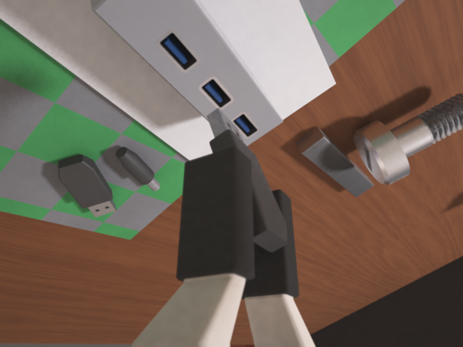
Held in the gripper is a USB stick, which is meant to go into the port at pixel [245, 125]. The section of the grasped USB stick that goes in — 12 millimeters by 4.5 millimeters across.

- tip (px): (222, 122)
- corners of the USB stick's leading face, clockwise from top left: (206, 115), (218, 107), (237, 128), (226, 135)
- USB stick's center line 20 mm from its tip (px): (240, 168)
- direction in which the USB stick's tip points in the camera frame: [-0.27, -0.74, 0.62]
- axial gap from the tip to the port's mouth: 17 mm
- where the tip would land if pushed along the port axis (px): (208, 89)

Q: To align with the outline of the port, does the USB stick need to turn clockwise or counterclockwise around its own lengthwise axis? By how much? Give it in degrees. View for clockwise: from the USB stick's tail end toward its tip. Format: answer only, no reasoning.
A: 0°

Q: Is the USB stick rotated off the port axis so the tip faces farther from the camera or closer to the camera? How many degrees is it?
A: 1° farther

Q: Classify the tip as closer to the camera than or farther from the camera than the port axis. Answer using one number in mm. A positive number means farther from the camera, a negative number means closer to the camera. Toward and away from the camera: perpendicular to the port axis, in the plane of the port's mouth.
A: -24

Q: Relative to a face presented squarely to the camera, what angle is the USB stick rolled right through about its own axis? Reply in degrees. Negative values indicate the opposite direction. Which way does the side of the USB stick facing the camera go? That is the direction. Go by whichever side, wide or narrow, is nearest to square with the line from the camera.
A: -17
